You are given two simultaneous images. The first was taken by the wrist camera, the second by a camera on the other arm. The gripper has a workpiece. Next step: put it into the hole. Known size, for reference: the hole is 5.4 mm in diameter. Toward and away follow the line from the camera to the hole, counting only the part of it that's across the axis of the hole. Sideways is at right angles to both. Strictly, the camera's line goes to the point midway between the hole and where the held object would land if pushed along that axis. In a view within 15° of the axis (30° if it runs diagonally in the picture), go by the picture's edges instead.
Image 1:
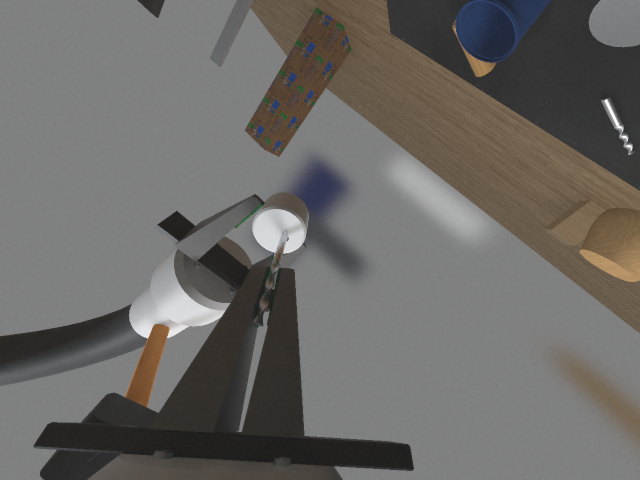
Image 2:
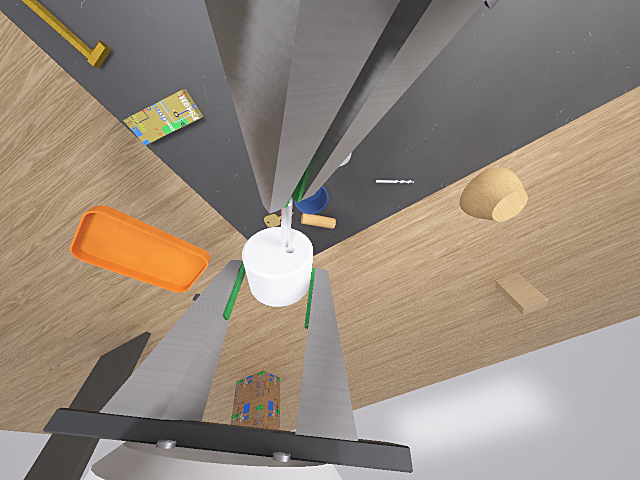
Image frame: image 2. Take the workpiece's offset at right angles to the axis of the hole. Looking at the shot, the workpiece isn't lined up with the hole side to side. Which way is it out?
Left
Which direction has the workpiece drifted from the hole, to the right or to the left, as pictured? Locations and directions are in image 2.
It has drifted to the left.
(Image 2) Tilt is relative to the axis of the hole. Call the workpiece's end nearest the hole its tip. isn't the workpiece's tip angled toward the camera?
no
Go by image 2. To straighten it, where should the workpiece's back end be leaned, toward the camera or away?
It should be leaned away from the camera.
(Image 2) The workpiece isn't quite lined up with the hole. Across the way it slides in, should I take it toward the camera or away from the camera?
toward
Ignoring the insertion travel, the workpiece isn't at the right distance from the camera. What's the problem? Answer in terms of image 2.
It's too far from the camera.
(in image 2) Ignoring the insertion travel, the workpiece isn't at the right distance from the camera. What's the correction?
Bring it closer to the camera.
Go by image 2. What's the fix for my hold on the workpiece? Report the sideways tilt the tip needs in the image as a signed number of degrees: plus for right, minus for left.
3°
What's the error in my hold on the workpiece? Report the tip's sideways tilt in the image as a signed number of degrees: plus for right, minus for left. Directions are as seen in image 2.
-3°
